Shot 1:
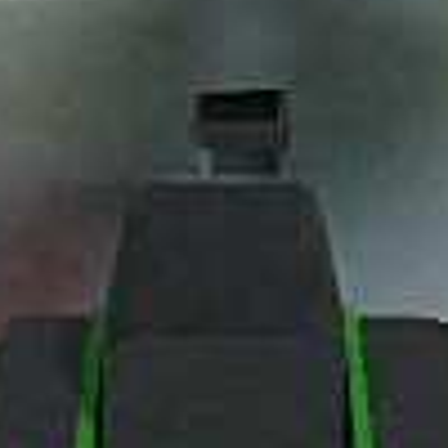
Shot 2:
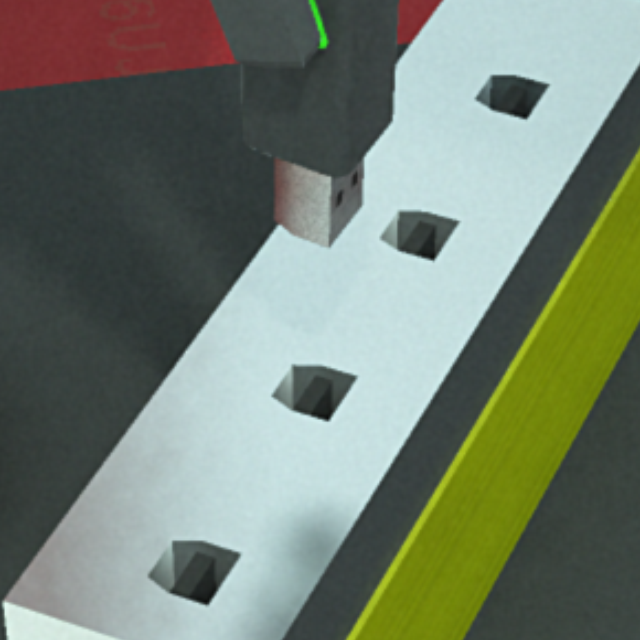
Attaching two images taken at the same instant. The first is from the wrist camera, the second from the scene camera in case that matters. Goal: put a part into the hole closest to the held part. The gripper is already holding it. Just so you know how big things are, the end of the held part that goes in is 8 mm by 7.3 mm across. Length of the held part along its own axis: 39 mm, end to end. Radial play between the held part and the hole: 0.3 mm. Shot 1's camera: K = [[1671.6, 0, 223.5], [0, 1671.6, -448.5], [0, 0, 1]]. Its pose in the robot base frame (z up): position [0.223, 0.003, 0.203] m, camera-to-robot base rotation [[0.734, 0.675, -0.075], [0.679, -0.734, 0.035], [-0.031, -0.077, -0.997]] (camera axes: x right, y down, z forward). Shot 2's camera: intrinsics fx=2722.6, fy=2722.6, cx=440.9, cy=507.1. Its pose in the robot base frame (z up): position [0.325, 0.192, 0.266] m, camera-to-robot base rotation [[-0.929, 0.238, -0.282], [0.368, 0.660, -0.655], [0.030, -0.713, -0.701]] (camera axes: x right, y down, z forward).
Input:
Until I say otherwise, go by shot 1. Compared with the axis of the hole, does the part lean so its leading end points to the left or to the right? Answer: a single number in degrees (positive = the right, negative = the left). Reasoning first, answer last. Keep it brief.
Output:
Leading end at (223, 229)
30 mm back along its center line: (223, 388)
If it were straight, that would be at (206, 411)
The difference has a component of 17.5 px to the right
At about 18.59 px/mm, that's 17.5 / 18.59 = 0.9 mm
Its tail end leans asin(0.9 / 30) = 2° that way, so its leading end points to the left
So: -2
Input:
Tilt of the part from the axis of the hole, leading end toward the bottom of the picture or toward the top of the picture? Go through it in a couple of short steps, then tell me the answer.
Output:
Leading end at (223, 229)
30 mm back along its center line: (223, 388)
If it were straight, that would be at (206, 411)
The difference has a component of 22.7 px toward the top of the picture
At about 19.27 px/mm, that's 22.7 / 19.27 = 1.2 mm
Its tail end leans asin(1.2 / 30) = 2° that way, so its leading end points toward the bottom of the picture
So: Down
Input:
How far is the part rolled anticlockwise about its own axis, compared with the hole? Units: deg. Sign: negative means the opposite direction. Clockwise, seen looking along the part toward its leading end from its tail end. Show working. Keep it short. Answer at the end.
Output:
Across its leading end, its midline runs from (168, 229) to (279, 229)
Matched to the hole, that would run from (168, 232) to (279, 225)
So it's rolled about 3° clockwise
So: -3
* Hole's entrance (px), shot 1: (240, 137)
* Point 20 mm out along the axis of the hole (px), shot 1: (234, 210)
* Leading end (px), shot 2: (315, 217)
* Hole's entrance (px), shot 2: (312, 389)
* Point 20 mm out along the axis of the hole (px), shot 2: (312, 254)
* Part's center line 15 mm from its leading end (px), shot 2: (318, 109)
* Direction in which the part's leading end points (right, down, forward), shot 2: [-0.05, 0.68, 0.73]
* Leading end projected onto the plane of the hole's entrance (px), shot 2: (316, 386)
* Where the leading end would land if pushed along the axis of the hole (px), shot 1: (232, 135)
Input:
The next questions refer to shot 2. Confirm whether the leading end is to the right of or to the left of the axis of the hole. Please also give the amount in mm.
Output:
0.4 mm right
